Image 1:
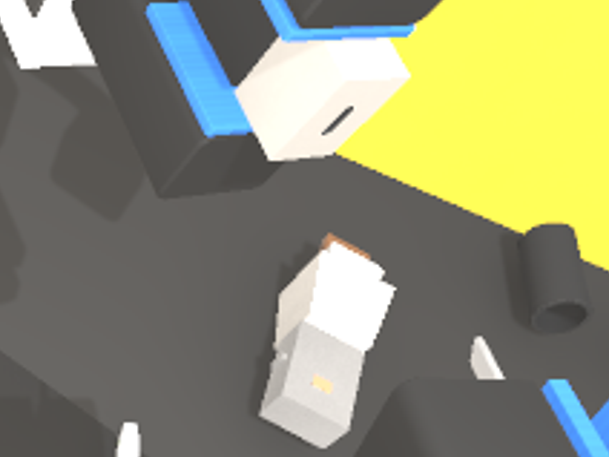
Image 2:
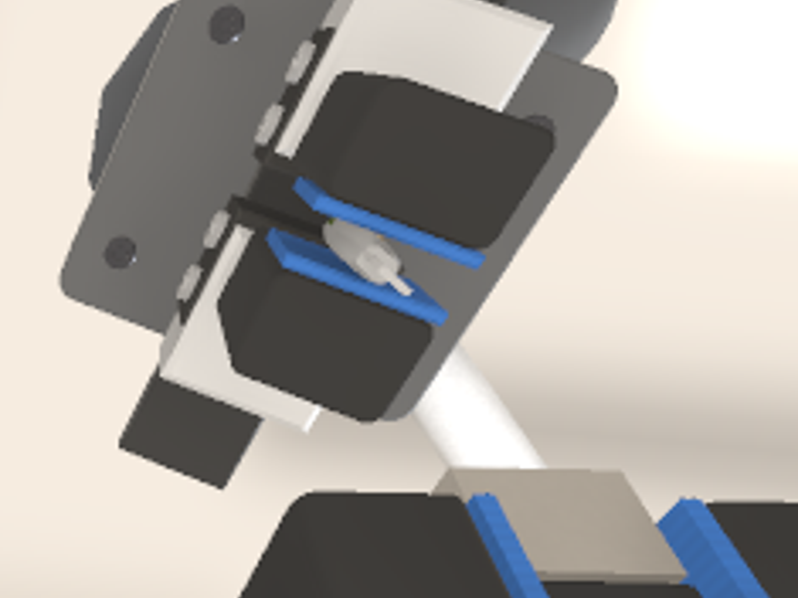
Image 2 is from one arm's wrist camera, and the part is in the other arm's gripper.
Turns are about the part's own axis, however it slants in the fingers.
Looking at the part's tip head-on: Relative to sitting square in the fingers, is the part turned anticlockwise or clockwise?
clockwise
